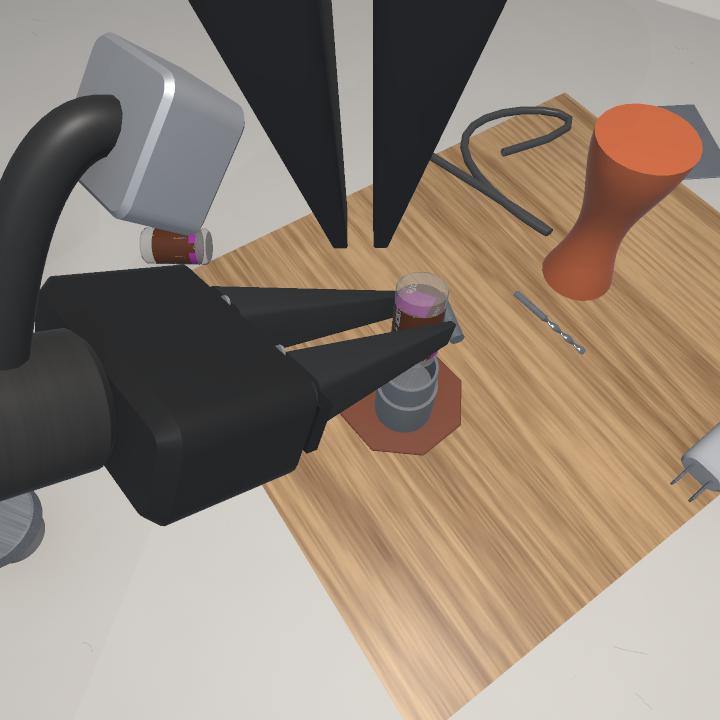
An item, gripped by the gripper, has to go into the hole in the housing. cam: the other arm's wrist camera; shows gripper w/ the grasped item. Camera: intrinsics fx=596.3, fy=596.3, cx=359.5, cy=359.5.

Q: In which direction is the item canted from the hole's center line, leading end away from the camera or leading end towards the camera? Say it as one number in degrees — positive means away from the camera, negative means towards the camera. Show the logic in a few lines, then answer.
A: Leading end at (413, 353)
30 mm back along its center line: (419, 310)
If it were straight, that would be at (418, 321)
The difference has a component of 12.1 px away from the camera
At about 1.69 px/mm, that's 12.1 / 1.69 = 7.2 mm
Its upper end leans asin(7.2 / 30) = 14° that way, so its leading end points towards the camera
Answer: -14
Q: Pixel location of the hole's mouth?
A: (410, 365)
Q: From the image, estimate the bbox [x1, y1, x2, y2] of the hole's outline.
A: [385, 344, 436, 388]
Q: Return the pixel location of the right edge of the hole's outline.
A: (435, 370)
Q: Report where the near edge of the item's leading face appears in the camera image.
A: (410, 367)
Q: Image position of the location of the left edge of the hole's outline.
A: (385, 361)
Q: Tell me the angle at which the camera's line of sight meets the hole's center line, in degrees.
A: 30
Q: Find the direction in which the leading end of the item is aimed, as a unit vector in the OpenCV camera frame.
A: [-0.04, 0.69, 0.72]
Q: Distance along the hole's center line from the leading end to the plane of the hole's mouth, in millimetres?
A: 16.0 mm
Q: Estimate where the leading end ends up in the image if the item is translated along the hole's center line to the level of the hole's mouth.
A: (410, 367)
